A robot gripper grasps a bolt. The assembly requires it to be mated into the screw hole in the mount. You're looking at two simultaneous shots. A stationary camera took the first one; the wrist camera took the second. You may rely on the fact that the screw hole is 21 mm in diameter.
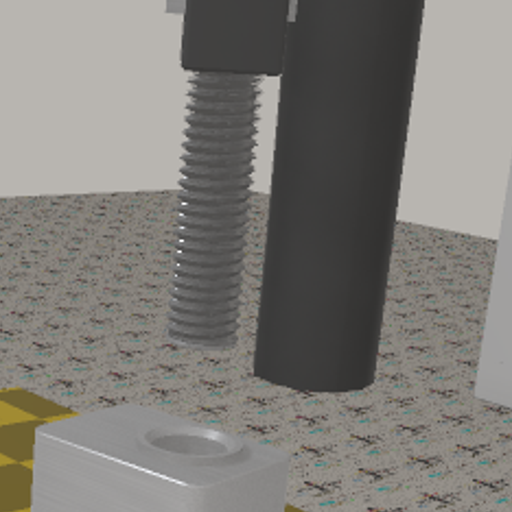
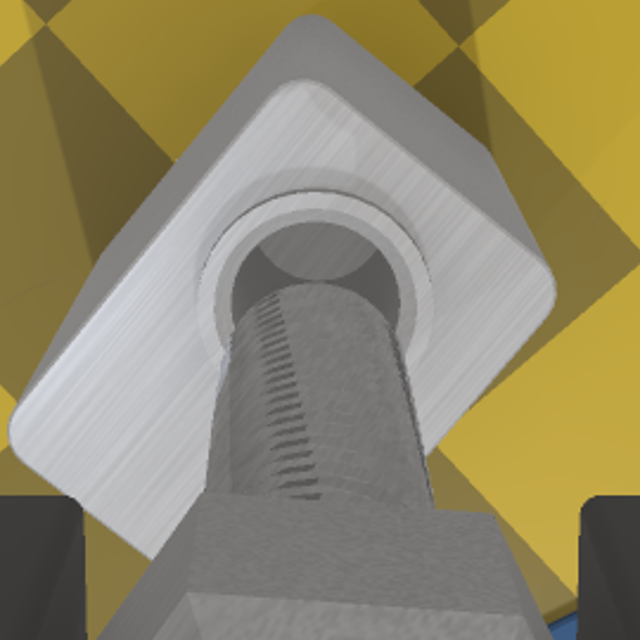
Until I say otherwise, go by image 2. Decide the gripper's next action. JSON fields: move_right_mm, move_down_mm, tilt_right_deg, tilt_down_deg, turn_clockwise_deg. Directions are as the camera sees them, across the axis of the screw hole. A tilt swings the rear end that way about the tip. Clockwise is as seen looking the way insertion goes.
{"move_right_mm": 0.0, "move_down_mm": 0.5, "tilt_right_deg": -1, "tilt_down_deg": 0, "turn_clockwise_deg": 0}

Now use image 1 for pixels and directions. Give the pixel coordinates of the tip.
[200, 341]

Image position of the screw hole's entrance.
[189, 440]

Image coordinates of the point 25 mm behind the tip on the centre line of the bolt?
[209, 249]

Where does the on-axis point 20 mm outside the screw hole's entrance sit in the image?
[196, 369]

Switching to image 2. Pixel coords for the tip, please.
[313, 368]

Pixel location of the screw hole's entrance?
[315, 308]

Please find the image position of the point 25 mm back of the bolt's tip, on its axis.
[316, 442]

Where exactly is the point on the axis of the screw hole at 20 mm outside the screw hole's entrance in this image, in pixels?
[313, 352]

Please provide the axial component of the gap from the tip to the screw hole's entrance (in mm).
27.9

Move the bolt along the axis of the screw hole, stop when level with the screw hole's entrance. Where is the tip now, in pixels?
[315, 304]

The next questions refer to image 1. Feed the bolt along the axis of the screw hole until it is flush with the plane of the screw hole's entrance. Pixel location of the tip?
[191, 440]
